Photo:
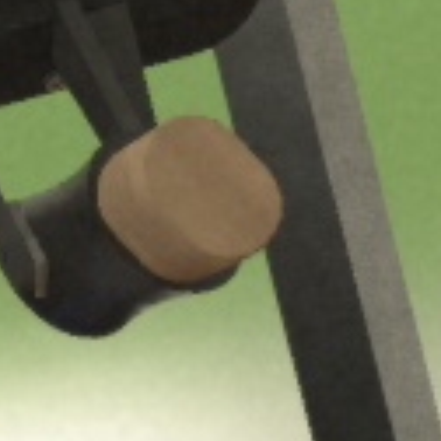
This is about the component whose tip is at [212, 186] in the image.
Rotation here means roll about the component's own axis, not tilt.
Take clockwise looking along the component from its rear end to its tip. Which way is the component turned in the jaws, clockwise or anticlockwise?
clockwise

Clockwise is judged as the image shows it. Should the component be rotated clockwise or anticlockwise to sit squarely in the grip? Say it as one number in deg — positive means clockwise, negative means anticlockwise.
27

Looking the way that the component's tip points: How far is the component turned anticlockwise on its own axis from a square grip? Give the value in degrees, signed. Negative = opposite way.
-27
